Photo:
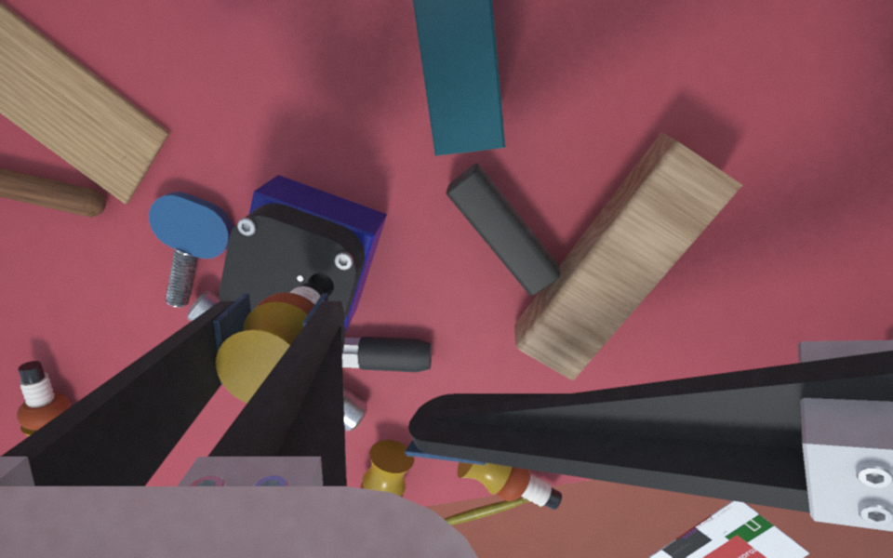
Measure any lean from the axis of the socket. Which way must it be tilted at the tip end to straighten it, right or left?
right

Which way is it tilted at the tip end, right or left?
left

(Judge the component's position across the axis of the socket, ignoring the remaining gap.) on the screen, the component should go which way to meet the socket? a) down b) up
a

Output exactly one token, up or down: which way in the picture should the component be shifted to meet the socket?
down

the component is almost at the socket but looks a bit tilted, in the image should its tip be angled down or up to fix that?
its tip should be angled up.
